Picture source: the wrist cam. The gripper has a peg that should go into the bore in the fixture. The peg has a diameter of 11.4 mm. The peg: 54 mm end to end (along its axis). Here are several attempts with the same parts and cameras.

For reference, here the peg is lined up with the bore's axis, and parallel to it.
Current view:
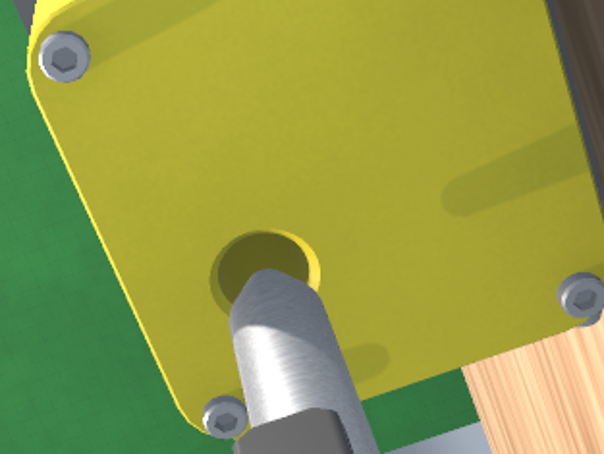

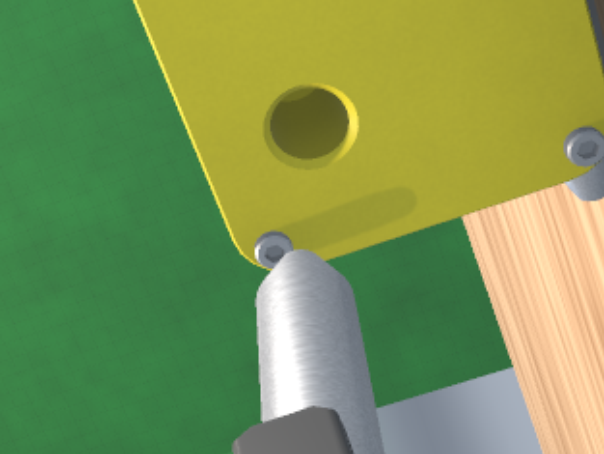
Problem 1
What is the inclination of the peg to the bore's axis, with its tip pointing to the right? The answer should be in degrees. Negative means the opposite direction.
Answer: 5
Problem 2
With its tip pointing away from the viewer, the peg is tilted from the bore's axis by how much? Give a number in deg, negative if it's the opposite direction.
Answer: -1
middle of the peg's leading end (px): [300, 268]
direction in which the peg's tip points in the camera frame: [0.09, -0.41, 0.91]
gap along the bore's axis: 30.2 mm

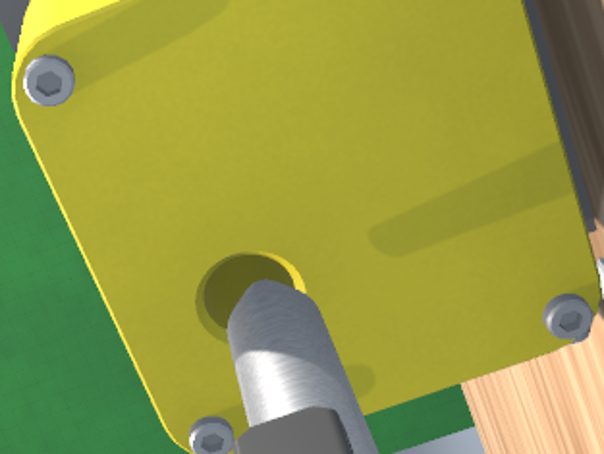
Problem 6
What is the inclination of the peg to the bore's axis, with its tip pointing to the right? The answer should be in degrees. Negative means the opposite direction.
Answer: -1
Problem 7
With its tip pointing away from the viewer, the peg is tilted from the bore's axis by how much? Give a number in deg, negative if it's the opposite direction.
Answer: 2
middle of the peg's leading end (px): [265, 298]
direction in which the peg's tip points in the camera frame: [-0.03, -0.30, 0.95]
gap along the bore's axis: 1.5 mm
